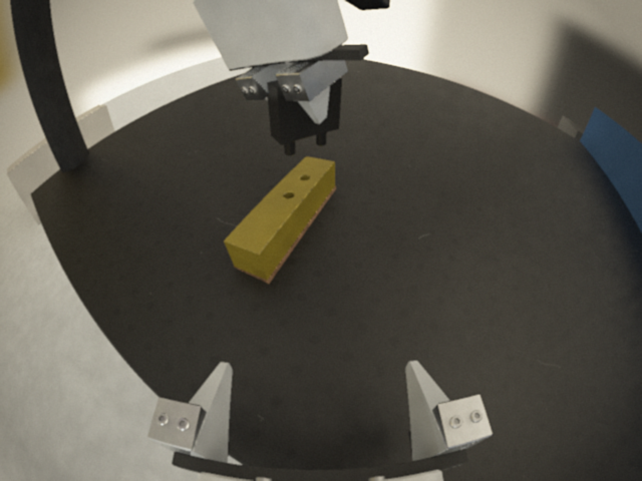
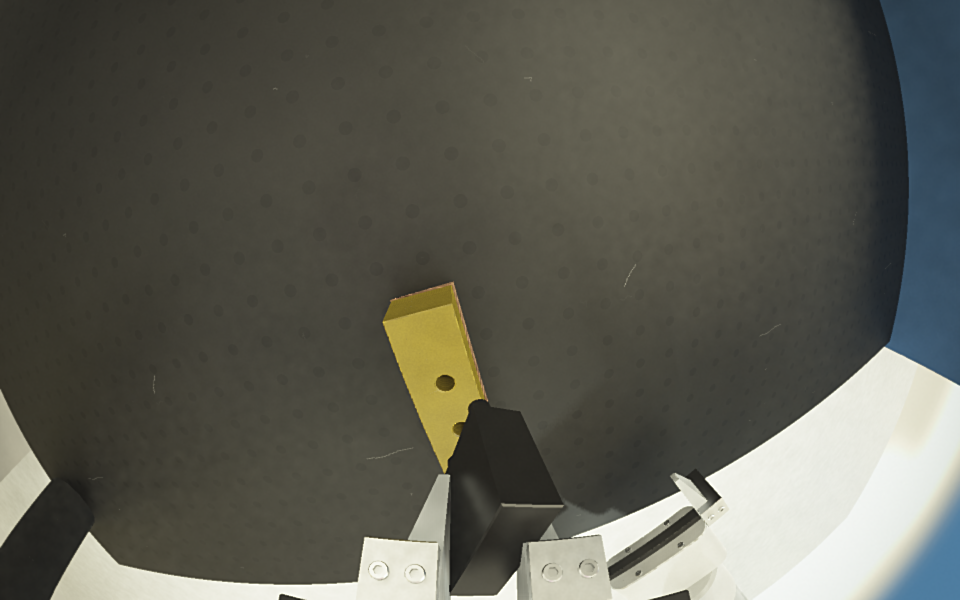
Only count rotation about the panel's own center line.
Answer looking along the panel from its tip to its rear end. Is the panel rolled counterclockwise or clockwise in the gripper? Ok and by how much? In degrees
19° counterclockwise
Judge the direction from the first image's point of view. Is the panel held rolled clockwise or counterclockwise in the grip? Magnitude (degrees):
19° clockwise
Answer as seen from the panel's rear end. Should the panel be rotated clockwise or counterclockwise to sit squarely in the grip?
Counterclockwise
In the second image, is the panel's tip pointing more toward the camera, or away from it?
Away
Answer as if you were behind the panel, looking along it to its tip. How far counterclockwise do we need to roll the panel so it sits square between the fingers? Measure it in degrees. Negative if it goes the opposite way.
19
